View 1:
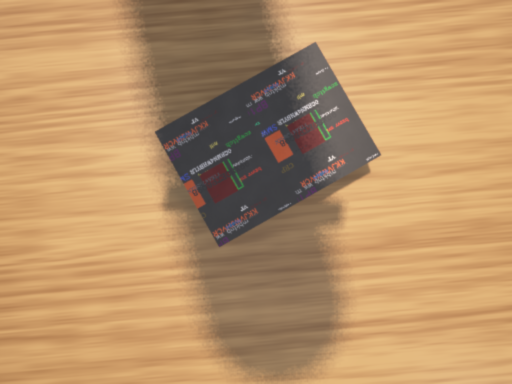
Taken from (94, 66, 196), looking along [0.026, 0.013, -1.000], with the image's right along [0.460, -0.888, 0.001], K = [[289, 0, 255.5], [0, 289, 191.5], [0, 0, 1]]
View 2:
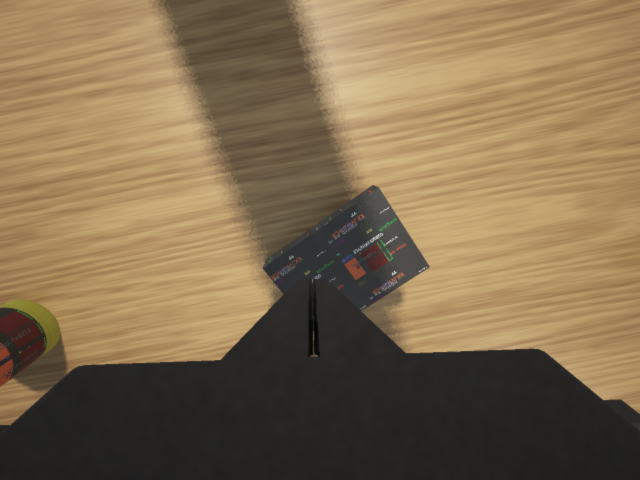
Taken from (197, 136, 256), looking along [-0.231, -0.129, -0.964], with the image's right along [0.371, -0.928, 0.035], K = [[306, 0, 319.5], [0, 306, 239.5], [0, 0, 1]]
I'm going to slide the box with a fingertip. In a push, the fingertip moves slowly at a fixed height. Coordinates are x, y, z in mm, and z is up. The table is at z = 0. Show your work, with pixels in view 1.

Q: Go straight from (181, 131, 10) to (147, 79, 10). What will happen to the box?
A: Center of mass: (267, 146)
Path: (229, 36) to (276, 117)
Looking along the push, its line passes 15 mm left of the center of mass.
Pushing on the left turns it clockwise.
Answer: It slides, and turns clockwise by about 20° (seen from above).
